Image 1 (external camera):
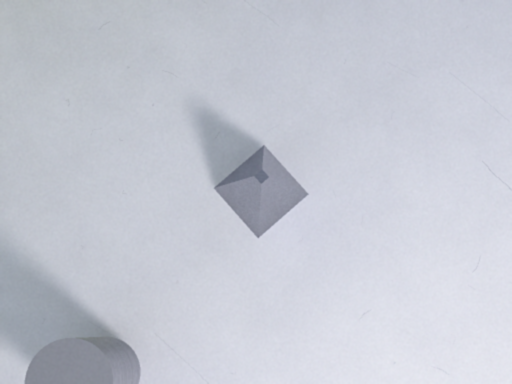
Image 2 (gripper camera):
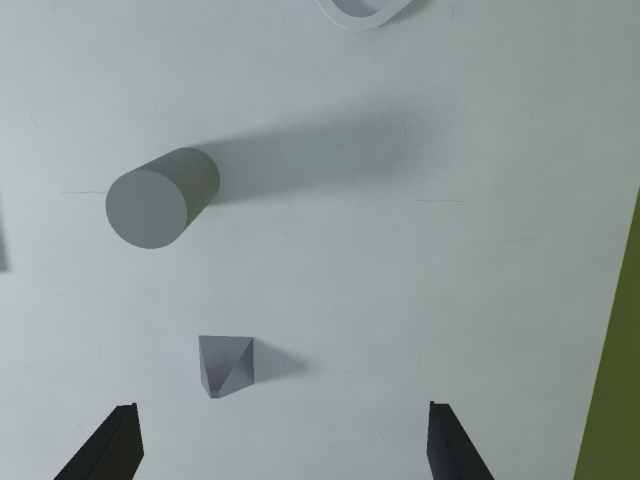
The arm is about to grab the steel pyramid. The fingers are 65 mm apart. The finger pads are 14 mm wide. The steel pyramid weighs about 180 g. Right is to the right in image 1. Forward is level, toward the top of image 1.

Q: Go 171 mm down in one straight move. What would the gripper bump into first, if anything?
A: Nothing
